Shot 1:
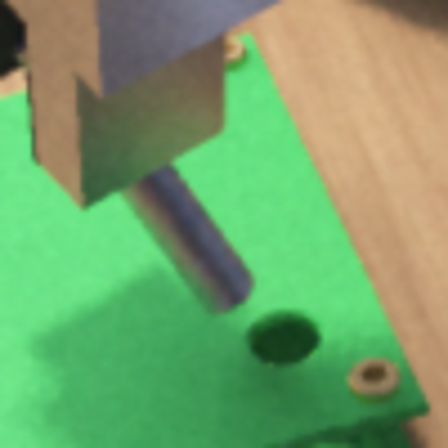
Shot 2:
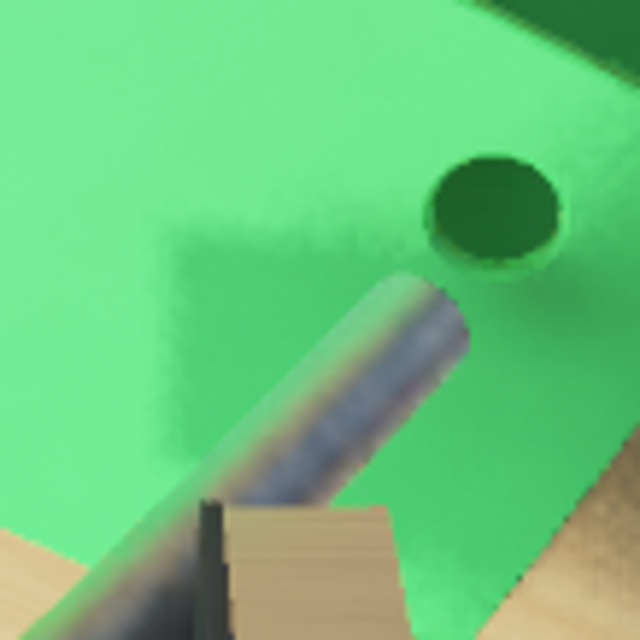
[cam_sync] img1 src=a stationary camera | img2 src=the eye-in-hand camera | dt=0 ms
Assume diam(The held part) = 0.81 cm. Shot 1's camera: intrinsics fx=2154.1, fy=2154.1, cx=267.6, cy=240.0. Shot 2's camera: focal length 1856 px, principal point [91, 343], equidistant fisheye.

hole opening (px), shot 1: [285, 336]
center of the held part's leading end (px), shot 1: [234, 299]
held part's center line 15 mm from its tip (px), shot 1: [171, 212]
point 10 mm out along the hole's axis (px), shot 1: [277, 282]
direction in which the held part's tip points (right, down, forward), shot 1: [0.55, 0.76, 0.34]
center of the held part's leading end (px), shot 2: [429, 313]
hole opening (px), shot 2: [496, 218]
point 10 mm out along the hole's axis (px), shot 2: [491, 289]
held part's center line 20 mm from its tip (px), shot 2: [259, 488]
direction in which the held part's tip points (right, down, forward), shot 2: [0.65, -0.58, 0.49]
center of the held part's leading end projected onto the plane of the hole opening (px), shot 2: [435, 263]
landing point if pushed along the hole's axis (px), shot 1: [240, 337]
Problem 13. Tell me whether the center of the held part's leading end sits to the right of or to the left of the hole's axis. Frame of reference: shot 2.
left
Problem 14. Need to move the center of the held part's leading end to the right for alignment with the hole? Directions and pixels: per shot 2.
yes
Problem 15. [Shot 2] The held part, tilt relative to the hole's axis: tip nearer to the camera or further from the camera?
nearer
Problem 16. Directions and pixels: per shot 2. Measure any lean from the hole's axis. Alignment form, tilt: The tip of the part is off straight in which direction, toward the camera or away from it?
The tip is off straight by 13.0° toward the camera.
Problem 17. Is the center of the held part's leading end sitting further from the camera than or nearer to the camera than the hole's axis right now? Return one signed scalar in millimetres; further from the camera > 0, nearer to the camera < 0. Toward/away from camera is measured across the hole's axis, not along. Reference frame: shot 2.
4
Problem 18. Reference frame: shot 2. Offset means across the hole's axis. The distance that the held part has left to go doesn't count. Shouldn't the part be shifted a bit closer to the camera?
Yes
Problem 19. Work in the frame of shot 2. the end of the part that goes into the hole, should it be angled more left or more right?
left
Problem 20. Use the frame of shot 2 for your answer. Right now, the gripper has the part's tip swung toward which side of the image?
Right
